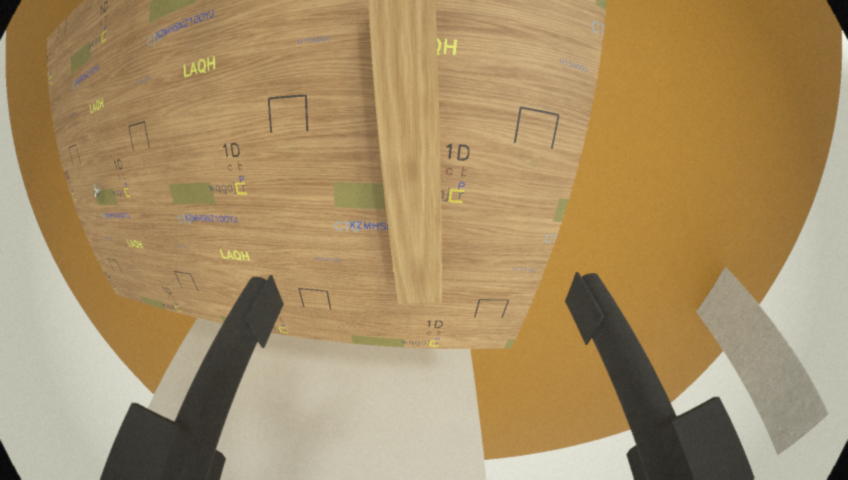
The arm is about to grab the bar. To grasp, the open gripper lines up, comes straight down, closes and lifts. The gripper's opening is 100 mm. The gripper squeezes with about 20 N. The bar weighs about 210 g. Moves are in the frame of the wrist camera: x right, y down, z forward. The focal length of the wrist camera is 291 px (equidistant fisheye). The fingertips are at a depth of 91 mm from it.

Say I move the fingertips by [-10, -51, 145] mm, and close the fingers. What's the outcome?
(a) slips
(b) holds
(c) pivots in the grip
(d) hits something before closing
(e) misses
b

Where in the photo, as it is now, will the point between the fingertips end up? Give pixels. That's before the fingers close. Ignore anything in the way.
[412, 197]

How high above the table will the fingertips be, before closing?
17 mm

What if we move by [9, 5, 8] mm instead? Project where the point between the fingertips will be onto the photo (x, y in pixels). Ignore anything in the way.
[450, 302]

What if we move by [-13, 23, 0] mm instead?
[384, 359]

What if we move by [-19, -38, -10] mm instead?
[356, 166]

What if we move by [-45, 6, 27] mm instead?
[318, 291]
